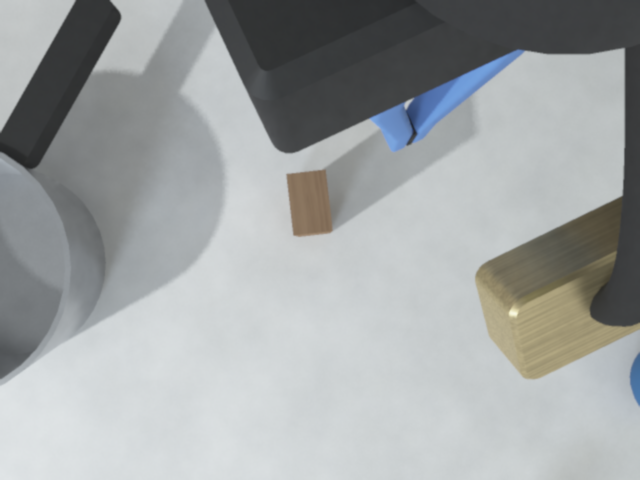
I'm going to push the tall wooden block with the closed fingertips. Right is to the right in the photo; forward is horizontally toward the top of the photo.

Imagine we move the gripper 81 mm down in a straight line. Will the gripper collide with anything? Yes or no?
No
